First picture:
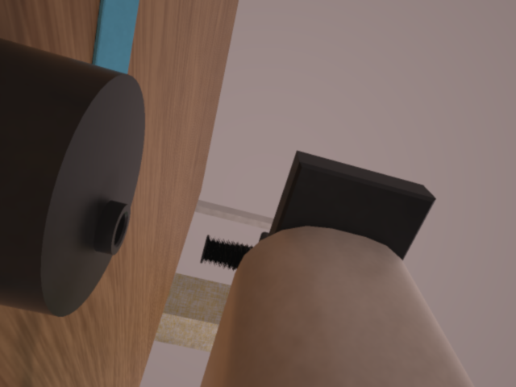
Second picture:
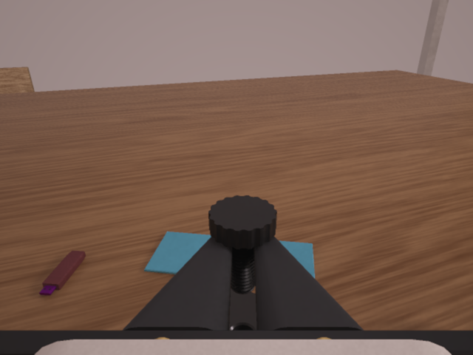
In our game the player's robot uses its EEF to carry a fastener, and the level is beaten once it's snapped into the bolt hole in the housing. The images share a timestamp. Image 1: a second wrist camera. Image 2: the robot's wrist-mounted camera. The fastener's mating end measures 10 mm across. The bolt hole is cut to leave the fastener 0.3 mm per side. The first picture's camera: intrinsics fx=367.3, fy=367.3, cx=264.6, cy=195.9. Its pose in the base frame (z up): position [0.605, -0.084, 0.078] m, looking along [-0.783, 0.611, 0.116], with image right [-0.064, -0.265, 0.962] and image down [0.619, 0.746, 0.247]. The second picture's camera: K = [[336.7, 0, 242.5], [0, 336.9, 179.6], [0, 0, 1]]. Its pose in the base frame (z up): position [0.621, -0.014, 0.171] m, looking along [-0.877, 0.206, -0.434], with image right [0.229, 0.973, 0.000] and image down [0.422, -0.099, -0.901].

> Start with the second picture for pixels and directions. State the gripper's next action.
It's lined up and straight, so guide it straight in.
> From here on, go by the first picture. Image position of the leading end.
(203, 248)
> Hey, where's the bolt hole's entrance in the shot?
(121, 229)
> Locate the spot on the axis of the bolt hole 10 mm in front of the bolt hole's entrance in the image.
(152, 236)
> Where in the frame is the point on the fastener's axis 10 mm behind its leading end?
(233, 255)
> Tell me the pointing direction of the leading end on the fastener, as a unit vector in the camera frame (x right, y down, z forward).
[-0.96, -0.25, -0.11]
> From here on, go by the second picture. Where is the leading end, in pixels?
(242, 285)
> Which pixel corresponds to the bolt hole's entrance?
(242, 333)
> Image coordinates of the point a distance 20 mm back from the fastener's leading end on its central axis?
(242, 244)
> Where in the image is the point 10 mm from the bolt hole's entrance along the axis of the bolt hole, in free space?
(242, 316)
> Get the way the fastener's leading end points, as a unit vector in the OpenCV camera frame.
[0.00, 0.90, 0.44]
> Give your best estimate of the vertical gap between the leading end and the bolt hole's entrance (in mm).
26.9
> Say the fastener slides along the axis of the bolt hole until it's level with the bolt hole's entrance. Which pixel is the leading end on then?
(242, 333)
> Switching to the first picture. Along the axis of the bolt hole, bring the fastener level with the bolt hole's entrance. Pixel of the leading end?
(121, 229)
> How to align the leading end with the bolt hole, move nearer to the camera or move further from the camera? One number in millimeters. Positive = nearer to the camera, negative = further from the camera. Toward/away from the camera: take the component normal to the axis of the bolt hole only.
0.0
